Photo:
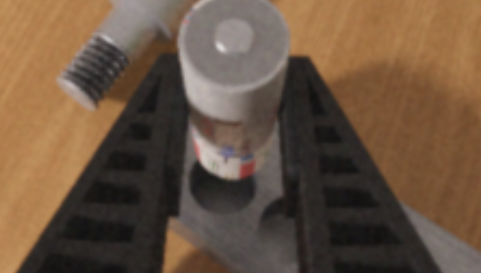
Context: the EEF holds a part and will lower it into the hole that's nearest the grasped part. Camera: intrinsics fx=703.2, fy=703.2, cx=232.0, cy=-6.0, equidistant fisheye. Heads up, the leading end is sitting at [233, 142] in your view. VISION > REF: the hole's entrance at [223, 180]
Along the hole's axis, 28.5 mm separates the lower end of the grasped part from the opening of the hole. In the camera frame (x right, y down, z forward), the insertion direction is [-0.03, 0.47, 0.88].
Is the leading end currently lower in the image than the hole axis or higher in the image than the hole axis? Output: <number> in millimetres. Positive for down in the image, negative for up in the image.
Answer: -4.6
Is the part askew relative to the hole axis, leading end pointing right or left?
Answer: Right
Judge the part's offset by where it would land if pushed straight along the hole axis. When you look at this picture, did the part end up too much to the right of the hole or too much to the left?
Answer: right
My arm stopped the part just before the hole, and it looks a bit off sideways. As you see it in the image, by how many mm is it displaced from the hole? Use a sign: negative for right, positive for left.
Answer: -2.0 mm
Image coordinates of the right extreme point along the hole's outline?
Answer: [258, 181]
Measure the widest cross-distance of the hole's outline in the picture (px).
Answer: 70 px
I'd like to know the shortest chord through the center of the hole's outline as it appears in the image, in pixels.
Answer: 67 px
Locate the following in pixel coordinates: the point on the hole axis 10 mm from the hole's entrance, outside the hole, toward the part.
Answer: [224, 173]
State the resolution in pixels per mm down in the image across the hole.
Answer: 3.1
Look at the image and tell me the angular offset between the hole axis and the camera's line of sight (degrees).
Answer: 13 deg
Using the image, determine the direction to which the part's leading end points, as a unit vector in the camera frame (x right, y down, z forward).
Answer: [0.00, 0.47, 0.88]
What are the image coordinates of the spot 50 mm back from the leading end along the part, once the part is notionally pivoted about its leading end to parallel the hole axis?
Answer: [241, 78]
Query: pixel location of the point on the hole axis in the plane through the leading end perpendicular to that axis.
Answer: [225, 158]
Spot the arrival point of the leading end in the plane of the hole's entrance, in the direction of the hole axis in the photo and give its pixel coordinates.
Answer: [230, 167]
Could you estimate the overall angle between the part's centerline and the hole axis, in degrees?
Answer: 2 deg
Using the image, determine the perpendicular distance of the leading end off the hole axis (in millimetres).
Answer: 5.0 mm
